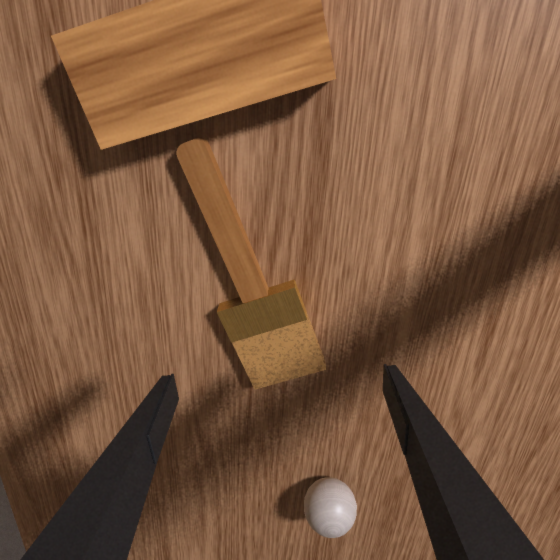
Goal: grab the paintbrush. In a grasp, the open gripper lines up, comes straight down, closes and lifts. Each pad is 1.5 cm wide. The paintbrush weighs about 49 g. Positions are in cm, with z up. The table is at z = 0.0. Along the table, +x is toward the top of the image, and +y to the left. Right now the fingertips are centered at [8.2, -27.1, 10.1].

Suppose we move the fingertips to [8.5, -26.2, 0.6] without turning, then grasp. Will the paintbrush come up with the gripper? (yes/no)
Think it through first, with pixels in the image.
Open fingertips: [198, 290] and [339, 282]
Their height above the table: 0.6 cm
Way in: clear.
The fingers overlap it by 0.7 cm from their tips.
Width at the pads: 4.2 cm
Once gripped, the pads press on it about 15° from head-on.
Weight: about 49 g
Center of mass: [257, 299], 1.0 cm horizontally from the middle of where it's gripped
The pads can hold that.
Answer: yes
